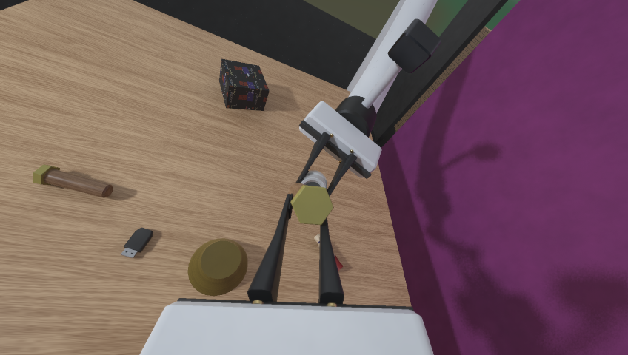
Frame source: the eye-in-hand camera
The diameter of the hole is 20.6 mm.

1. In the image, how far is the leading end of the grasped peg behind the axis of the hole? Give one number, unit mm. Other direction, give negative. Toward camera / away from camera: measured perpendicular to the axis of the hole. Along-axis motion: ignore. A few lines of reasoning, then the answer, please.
Tip at (298, 192), hole at (312, 191)
Gap along the axis ≈ 18.1 mm
Pushed straight in, it lands at (300, 188)
Its miss has a component of 0.5 px toward the viewer
Scale that way ≈ 0.92 px/mm
Offset = 0.5 / 0.92 = 0.5 mm
Final answer: -0.5
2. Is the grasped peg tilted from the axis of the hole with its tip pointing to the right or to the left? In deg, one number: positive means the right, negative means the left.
-11
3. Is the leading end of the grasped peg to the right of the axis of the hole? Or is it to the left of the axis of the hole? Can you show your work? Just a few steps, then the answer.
Tip at (298, 192), hole at (312, 191)
Gap along the axis ≈ 18.1 mm
Pushed straight in, it lands at (300, 188)
Its miss has a component of 12.8 px to the left
Scale that way ≈ 0.95 px/mm
Offset = 12.8 / 0.95 = 13.5 mm
Final answer: left
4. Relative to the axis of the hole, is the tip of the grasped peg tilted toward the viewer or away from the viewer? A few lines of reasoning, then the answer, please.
Tip at (298, 192)
50 mm back along its center line: (307, 200)
If it were straight, that would be at (291, 210)
The difference has a component of 13.0 px toward the viewer
At about 1.27 px/mm, that's 13.0 / 1.27 = 10.2 mm
Its tail end leans asin(10.2 / 50) = 12° that way, so its tip points away from the viewer
Final answer: away
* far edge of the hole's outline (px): (310, 200)
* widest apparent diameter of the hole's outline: 19 px
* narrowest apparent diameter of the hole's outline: 19 px
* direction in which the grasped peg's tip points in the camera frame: [-0.22, -0.02, 0.98]
